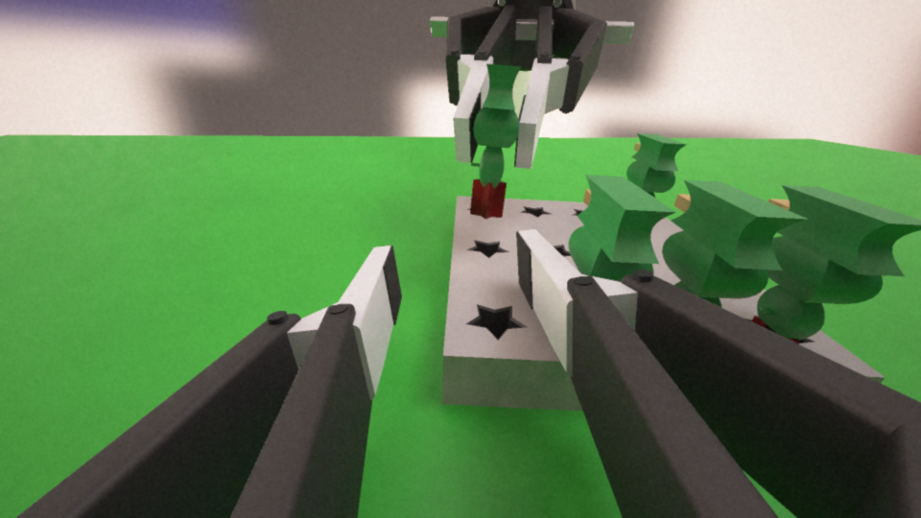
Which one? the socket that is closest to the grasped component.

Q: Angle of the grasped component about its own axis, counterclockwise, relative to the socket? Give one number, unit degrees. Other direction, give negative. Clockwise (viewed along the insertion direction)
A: -4
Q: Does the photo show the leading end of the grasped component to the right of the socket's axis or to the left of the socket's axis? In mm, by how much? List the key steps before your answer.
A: Tip at [486, 214], socket at [487, 248]
Gap along the axis ≈ 17.6 mm
Pushed straight in, it lands at [483, 247]
Its miss has a component of 4.5 px left
Scale that way ≈ 1.99 px/mm
Offset = 4.5 / 1.99 = 2.3 mm
Answer: 2.3 mm left
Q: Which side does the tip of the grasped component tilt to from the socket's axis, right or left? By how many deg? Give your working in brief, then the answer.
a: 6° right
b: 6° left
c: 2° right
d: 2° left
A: Tip at [486, 214]
50 mm back along its center line: [499, 102]
If it were straight, that would be at [495, 102]
The difference has a component of 3.6 px right
At about 2.37 px/mm, that's 3.6 / 2.37 = 1.5 mm
Its top leans asin(1.5 / 50) = 2° that way, so its tip points left
Answer: d
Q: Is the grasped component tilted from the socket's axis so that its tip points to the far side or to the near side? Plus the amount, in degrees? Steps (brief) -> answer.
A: If it were straight, the grasped component would be seen about 70° from end-on
It's seen about 73° from end-on
Its top leans 73 - 70 = 3° to the far side, so its tip points to the near side
Answer: 3° to the near side
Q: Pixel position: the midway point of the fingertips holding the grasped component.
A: [493, 144]
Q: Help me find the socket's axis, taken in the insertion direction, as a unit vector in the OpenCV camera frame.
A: [-0.05, 0.89, 0.45]
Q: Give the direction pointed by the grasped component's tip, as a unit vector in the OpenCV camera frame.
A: [-0.08, 0.91, 0.40]
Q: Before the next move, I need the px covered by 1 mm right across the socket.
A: 2.0
